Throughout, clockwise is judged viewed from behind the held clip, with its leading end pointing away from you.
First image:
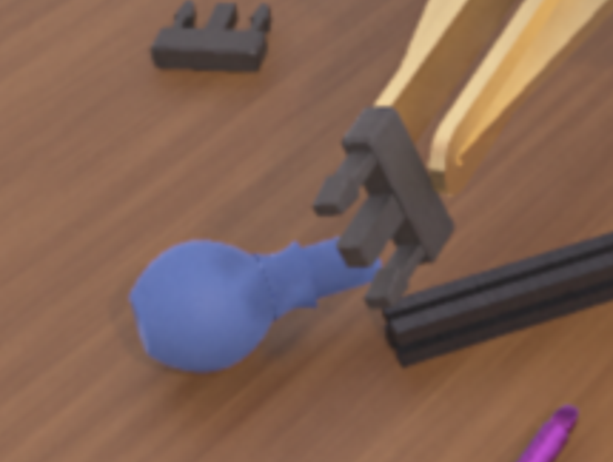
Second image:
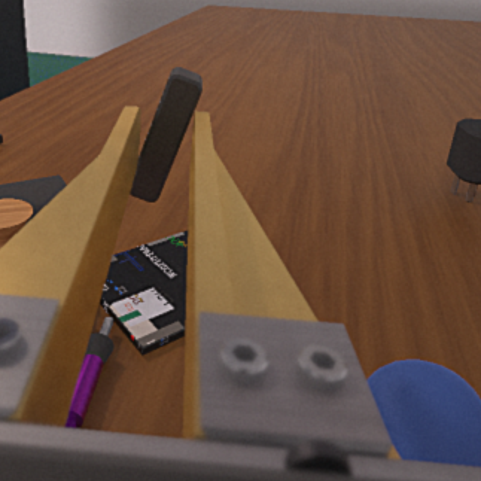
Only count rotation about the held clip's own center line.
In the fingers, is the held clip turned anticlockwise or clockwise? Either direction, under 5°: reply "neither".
Clockwise

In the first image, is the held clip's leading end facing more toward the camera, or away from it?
Toward

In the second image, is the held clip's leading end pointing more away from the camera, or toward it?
Away
